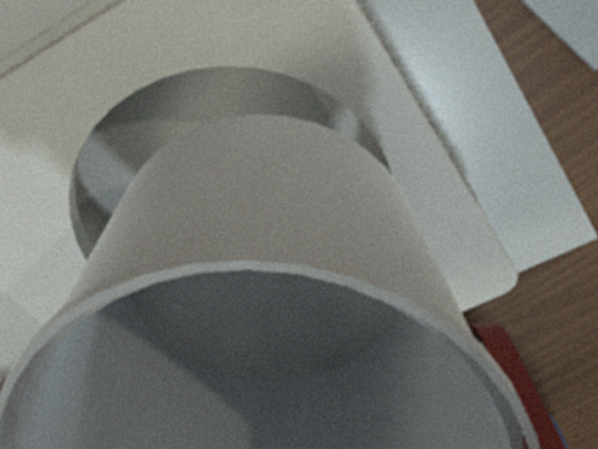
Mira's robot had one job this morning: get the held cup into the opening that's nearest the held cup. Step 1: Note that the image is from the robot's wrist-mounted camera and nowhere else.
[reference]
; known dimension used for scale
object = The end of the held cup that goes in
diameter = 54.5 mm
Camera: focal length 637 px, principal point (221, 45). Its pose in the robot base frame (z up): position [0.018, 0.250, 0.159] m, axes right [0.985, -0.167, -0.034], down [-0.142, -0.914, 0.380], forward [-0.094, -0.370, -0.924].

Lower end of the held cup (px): (263, 256)
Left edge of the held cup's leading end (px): (114, 251)
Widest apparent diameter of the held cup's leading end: 306 px
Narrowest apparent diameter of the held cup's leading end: 265 px
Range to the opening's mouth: 13.1 cm
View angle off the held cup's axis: 34°
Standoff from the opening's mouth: 13 mm
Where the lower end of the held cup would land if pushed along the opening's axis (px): (262, 211)
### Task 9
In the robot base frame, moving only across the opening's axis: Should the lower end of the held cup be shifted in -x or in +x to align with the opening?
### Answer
-x
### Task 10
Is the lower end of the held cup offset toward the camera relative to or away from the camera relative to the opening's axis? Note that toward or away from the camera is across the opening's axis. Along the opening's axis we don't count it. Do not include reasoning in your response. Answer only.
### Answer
Toward
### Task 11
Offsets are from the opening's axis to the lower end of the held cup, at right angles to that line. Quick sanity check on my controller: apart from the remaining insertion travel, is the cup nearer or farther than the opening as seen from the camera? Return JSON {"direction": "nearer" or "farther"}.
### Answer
{"direction": "nearer"}
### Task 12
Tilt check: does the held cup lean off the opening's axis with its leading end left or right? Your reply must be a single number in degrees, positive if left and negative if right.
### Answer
-3
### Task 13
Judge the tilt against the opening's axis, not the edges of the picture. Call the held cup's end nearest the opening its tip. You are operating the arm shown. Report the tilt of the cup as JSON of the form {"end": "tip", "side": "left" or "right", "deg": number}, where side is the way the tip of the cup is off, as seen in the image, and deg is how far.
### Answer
{"end": "tip", "side": "right", "deg": 3}
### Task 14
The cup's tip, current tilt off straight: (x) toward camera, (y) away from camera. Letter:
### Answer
y
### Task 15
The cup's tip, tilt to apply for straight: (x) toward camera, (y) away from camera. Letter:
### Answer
x
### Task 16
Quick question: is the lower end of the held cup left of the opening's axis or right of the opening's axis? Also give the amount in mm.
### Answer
6 mm right
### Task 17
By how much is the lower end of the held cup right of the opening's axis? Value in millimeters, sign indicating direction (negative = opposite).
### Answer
6
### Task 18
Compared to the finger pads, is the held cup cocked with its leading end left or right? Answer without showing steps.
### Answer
Right
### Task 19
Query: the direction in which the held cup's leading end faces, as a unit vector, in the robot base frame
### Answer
[0.03, -0.12, -0.99]
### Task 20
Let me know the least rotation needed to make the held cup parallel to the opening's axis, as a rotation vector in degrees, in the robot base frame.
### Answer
[7, 2, 0]
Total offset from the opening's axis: 6 mm
